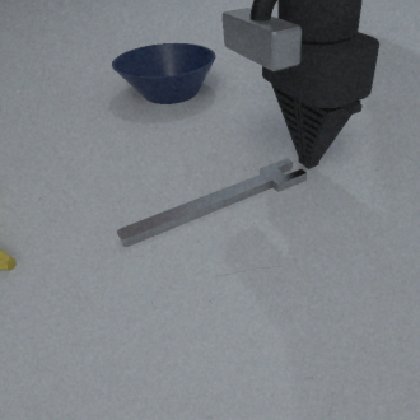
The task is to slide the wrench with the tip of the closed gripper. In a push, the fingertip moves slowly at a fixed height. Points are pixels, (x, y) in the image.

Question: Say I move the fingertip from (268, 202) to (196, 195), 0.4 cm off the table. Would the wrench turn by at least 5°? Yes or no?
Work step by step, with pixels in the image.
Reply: In the image, it goes mostly left.
The center of mass is at (225, 197).
The push's line passes through the center of mass.
Pushing left, through the center of mass, slides it with almost no turn.
Answer: No
